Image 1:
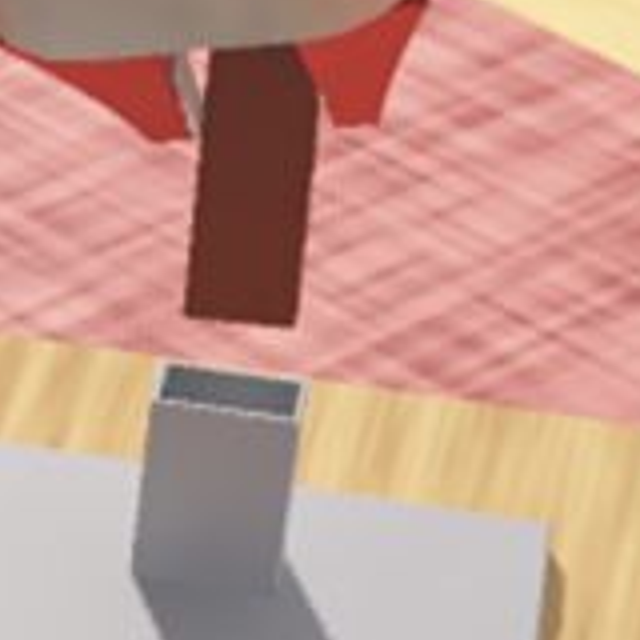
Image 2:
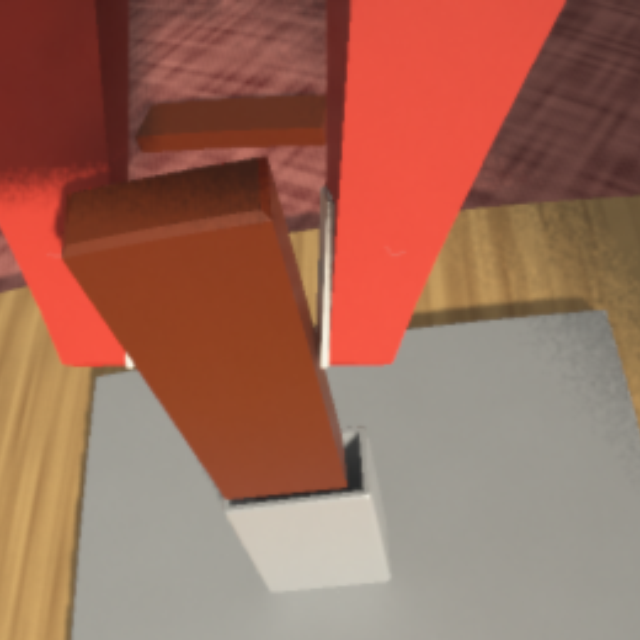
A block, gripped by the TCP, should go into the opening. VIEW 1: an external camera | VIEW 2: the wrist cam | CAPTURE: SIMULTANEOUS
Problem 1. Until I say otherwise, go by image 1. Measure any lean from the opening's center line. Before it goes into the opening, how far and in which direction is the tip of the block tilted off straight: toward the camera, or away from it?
9° toward the camera

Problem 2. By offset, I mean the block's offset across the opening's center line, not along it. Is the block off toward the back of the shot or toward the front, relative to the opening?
Toward the back

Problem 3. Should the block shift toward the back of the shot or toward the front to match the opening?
Toward the front

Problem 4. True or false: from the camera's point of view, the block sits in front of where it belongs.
False

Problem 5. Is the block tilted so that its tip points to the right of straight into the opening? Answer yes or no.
yes

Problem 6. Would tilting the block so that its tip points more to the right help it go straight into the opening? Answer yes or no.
no

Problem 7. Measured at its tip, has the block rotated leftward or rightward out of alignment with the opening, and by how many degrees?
Rightward, 2°
